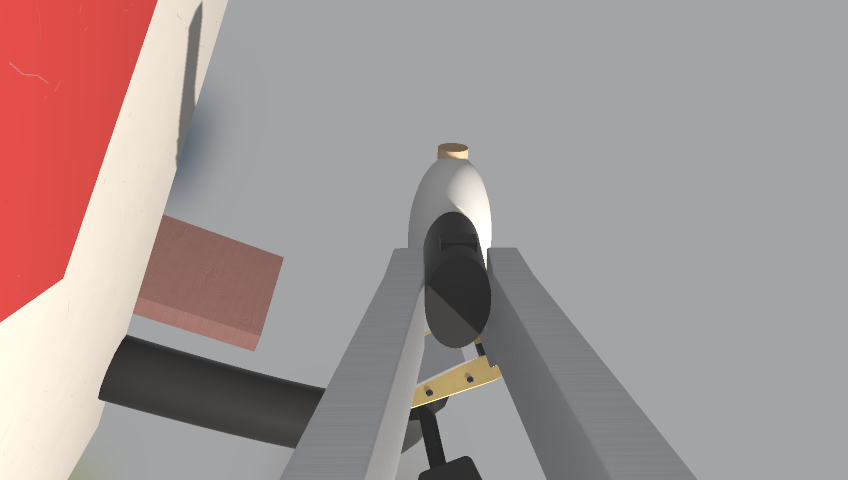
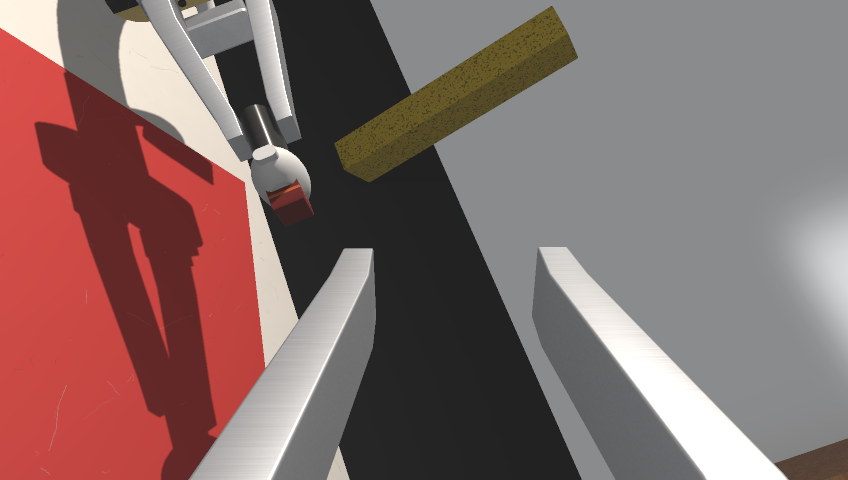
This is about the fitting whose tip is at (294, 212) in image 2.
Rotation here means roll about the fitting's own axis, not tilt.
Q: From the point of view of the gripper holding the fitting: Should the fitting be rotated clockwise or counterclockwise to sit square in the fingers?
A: Counterclockwise
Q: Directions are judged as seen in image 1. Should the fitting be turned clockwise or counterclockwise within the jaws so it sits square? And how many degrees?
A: Counterclockwise, 2°
